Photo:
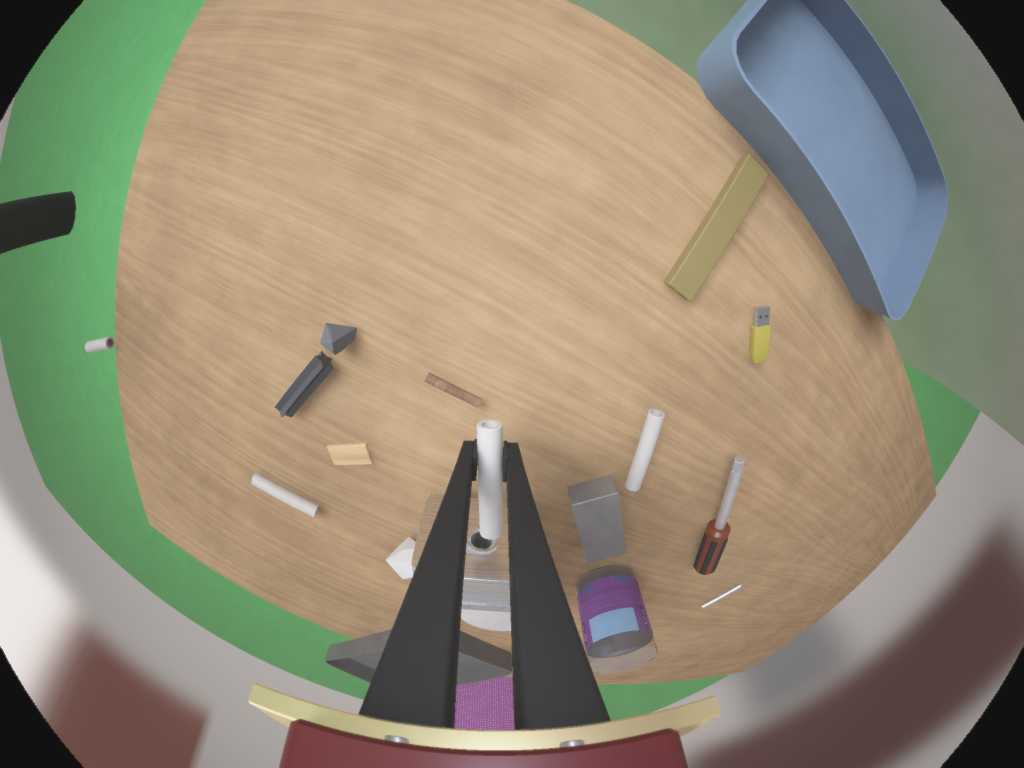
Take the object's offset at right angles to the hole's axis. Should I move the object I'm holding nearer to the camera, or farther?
I should move it farther.
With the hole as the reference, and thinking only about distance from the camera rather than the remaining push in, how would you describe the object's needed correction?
Further from the camera
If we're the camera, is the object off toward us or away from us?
toward us
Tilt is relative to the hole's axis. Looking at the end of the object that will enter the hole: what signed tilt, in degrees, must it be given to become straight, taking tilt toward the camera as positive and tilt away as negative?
-10°
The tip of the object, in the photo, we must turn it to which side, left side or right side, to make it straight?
left
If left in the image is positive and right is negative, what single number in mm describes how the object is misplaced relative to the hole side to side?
-4 mm
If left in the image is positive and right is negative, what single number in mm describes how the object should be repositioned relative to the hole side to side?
+4 mm
